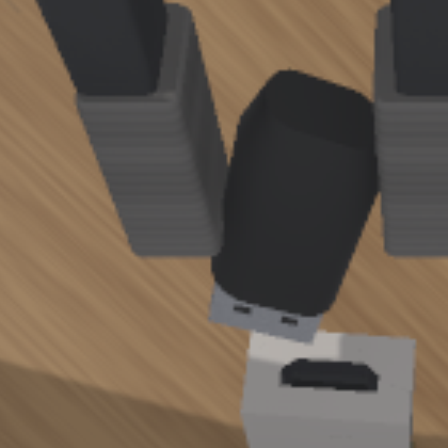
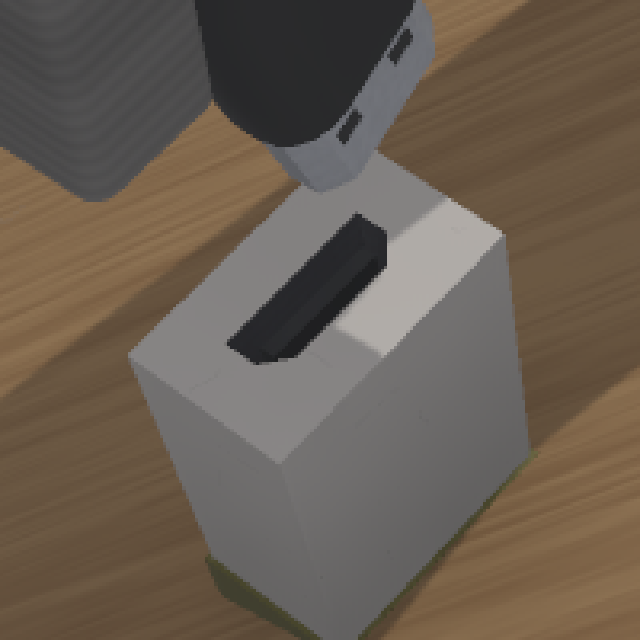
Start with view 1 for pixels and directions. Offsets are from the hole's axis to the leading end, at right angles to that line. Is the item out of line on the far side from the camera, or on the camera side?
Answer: On the far side from the camera, 1.7 mm.

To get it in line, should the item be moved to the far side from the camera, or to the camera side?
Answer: To the camera side, 1.7 mm.

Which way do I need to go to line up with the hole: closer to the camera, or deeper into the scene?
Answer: Closer to the camera.

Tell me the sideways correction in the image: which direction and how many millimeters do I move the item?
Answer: Right, 8.5 mm

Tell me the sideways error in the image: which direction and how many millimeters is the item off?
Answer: Left, 8.5 mm

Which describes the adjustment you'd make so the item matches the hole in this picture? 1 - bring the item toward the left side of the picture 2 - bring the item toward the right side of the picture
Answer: 2

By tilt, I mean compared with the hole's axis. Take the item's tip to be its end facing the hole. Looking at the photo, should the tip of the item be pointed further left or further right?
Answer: It should be pointed further right.

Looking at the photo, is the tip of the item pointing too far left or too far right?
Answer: It's pointing too far left.

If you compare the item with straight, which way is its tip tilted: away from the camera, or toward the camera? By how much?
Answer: Away from the camera, 5 degrees

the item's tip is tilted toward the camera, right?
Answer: no

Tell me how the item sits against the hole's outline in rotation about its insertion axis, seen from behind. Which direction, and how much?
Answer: Counterclockwise, 3 degrees

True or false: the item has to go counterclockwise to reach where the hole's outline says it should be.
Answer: False.
